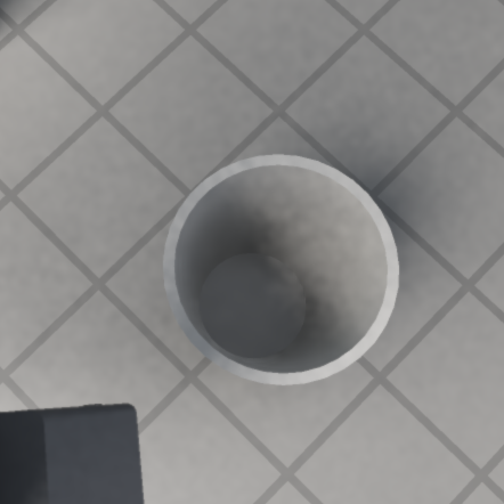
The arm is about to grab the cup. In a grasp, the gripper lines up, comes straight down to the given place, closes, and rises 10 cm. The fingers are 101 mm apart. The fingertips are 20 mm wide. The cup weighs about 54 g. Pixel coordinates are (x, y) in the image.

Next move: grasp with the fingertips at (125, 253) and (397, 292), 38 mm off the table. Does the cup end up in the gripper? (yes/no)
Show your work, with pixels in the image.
Way in: clear.
The fingers overlap it by 42 mm from their tips.
Width at the pads: 67 mm
Once gripped, the pads press on it head-on.
Weight: about 54 g
Center of mass: (263, 290), 7 mm horizontally from the middle of where it's gripped
The pads can hold that.
Answer: yes
